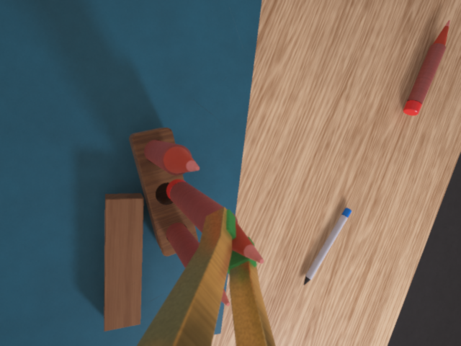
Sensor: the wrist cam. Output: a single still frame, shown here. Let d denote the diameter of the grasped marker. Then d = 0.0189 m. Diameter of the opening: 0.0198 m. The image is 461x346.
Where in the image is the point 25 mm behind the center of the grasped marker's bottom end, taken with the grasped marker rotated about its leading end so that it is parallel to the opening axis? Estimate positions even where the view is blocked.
[185, 196]
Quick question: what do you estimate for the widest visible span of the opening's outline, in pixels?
23
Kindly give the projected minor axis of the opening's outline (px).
22
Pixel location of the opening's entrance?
[167, 193]
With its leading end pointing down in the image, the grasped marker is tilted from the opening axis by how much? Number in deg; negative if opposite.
-1
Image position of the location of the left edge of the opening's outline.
[155, 194]
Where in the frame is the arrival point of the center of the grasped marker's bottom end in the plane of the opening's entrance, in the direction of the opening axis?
[174, 187]
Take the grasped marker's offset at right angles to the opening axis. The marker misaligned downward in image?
No
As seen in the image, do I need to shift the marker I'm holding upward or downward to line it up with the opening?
downward
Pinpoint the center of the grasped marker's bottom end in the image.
[177, 190]
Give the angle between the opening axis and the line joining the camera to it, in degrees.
16
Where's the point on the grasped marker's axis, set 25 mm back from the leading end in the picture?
[185, 196]
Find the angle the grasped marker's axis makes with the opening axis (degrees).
1
